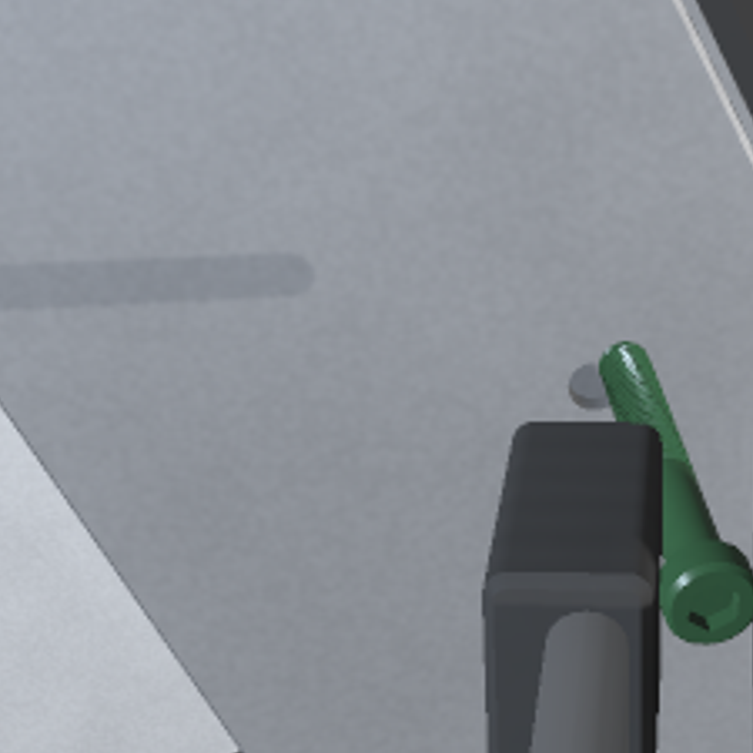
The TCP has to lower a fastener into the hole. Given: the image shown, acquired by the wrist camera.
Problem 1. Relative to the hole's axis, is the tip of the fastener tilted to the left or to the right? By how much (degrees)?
Left, 7 deg
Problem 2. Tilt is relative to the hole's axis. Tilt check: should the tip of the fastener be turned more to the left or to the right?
right
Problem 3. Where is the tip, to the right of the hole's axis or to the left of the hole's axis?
Right
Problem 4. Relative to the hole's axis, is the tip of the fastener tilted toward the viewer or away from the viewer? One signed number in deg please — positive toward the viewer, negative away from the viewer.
3
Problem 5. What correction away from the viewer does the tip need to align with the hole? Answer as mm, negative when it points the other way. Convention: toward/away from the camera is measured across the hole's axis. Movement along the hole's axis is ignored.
8.2
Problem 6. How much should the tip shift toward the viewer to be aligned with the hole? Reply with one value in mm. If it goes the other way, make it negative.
-8.2
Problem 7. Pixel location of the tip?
(623, 363)
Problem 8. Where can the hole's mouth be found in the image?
(594, 386)
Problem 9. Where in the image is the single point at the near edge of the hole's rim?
(592, 363)
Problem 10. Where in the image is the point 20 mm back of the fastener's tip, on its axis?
(698, 566)
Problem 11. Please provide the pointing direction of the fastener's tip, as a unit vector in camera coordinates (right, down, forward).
[-0.22, -0.42, 0.88]
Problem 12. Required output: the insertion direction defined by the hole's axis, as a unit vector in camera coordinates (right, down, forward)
[-0.10, -0.40, 0.91]
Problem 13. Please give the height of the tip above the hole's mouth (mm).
13.0 mm
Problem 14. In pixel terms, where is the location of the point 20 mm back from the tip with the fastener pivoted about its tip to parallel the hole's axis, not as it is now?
(646, 558)
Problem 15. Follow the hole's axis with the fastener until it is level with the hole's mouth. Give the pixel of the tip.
(612, 266)
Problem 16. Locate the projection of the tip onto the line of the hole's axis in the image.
(604, 493)
